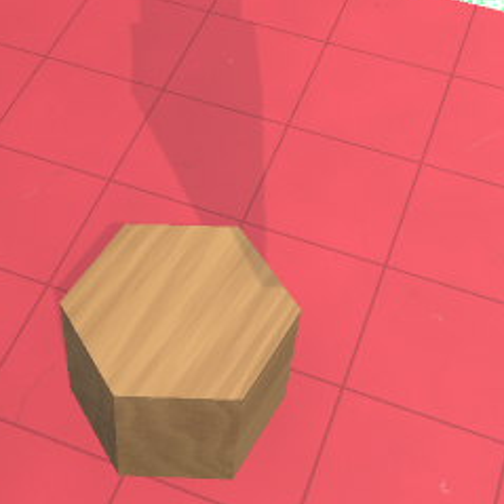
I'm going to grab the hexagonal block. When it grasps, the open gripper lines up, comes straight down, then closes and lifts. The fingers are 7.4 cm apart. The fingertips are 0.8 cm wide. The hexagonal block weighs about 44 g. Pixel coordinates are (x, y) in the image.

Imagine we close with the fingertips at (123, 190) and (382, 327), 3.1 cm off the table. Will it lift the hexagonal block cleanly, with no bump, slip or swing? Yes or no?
No
